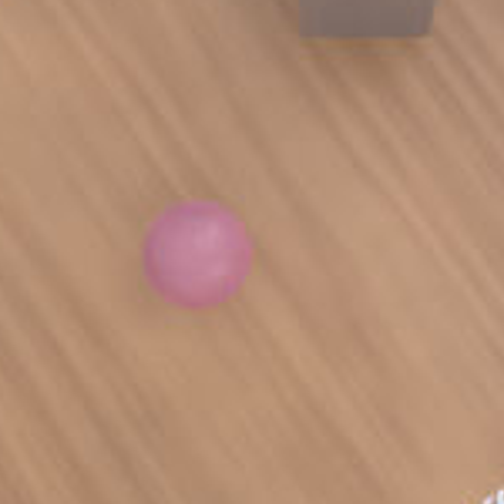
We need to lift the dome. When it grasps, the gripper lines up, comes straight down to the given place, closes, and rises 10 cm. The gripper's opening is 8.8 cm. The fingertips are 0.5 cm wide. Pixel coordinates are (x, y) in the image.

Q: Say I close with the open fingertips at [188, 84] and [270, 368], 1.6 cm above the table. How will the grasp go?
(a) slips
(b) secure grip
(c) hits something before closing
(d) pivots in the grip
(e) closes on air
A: e
